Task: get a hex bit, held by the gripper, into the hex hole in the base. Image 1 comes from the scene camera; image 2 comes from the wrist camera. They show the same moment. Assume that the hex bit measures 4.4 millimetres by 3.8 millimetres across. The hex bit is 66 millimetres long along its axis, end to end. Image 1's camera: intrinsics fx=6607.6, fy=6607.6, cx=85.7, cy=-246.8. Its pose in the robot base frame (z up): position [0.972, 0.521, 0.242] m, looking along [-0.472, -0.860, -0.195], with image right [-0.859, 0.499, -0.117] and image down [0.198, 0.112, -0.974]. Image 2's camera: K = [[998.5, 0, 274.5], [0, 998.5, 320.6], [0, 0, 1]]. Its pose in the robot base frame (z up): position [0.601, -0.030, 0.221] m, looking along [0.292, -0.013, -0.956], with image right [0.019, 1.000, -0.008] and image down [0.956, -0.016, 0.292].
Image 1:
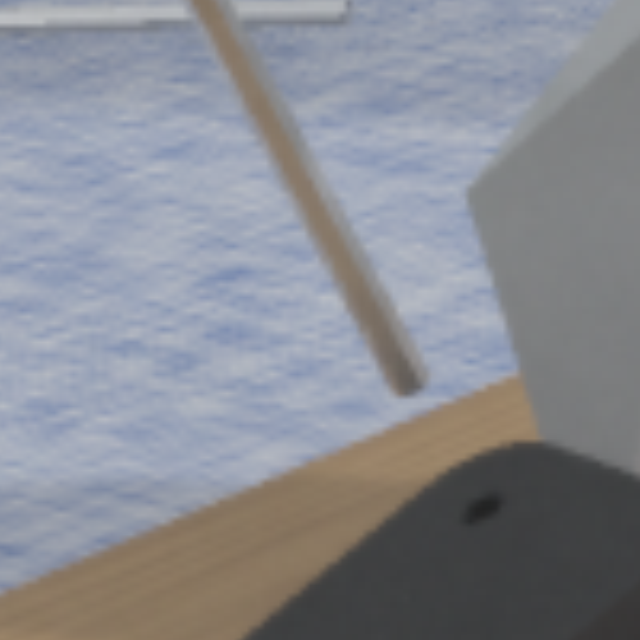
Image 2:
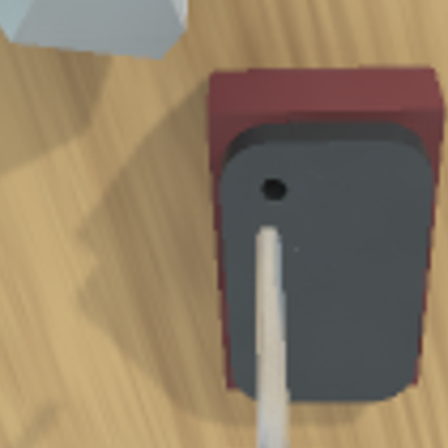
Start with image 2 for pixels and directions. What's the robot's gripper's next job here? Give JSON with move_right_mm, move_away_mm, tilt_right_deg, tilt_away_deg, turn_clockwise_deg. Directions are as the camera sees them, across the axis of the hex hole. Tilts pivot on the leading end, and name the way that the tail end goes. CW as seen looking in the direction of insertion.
{"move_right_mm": 1.1, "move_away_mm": 0.3, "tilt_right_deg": -1, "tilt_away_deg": 0, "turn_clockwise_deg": -1}
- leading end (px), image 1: (413, 386)
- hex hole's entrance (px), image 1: (480, 506)
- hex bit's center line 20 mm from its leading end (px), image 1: (330, 231)
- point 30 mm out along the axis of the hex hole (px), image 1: (353, 275)
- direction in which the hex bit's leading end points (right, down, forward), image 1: [0.44, 0.81, 0.38]
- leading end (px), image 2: (267, 236)
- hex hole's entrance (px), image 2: (273, 191)
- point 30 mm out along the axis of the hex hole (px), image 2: (273, 288)
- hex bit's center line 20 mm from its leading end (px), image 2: (269, 306)
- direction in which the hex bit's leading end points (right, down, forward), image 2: [-0.02, -0.65, 0.76]
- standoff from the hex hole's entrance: 15.3 mm
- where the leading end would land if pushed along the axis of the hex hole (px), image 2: (268, 189)
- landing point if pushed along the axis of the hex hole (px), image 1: (477, 502)

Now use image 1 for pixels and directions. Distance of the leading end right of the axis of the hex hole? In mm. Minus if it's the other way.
-0.1
